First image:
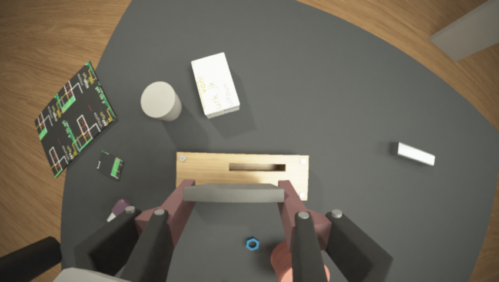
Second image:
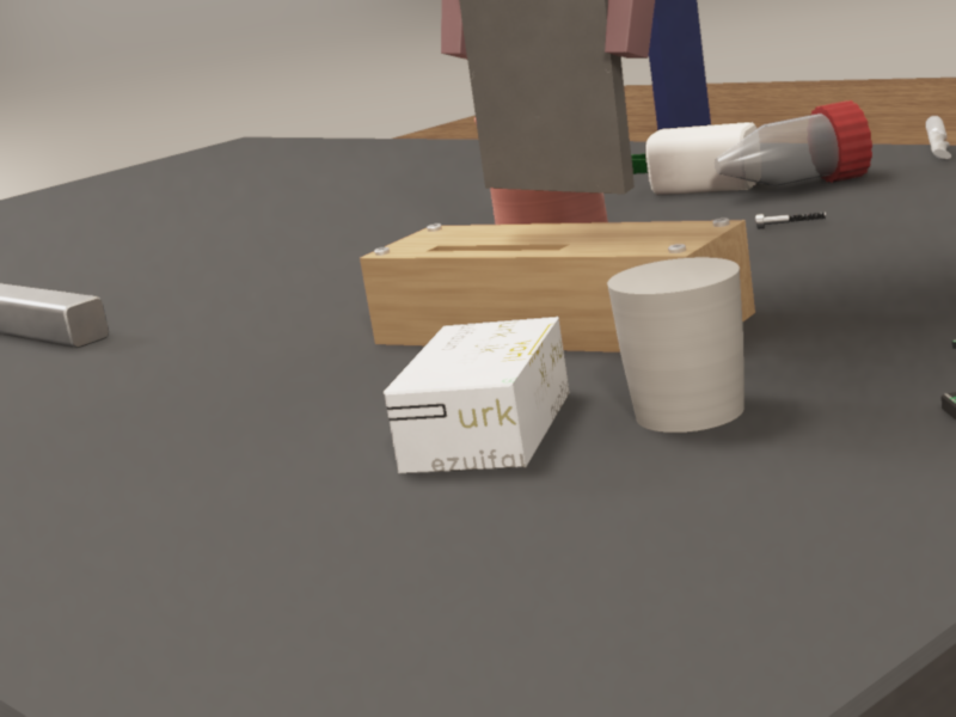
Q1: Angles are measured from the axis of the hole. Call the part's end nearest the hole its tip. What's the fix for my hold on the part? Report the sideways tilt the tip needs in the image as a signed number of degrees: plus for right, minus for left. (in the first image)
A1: -4°

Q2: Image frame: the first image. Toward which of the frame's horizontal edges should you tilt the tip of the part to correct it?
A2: Toward the top edge

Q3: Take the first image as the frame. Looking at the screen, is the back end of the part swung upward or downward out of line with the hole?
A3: upward

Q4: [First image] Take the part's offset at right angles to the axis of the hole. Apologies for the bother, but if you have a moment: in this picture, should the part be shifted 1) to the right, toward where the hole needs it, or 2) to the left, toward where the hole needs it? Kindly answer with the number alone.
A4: 1

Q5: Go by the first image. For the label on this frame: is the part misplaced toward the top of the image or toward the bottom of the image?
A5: Bottom

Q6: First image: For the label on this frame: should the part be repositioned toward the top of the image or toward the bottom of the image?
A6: Top
